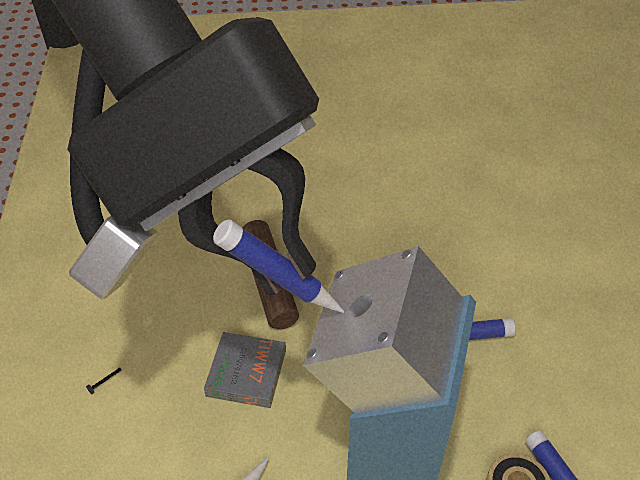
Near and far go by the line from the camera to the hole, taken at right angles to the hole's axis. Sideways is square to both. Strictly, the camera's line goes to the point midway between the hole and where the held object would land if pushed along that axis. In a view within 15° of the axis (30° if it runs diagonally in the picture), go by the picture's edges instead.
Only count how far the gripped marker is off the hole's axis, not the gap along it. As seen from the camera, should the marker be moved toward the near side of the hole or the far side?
near
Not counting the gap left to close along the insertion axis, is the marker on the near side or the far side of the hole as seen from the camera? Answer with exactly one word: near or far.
far
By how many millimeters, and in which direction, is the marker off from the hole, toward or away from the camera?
7.3 mm away from the camera
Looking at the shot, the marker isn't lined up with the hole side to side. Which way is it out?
Left
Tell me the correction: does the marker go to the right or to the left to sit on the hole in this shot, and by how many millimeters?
To the right, 9.1 millimeters
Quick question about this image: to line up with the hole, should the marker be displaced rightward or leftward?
It should be displaced rightward.
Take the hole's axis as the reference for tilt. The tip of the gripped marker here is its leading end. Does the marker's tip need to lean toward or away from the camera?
It needs to lean toward the camera.
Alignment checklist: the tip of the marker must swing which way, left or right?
left
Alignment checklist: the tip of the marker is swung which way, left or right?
right
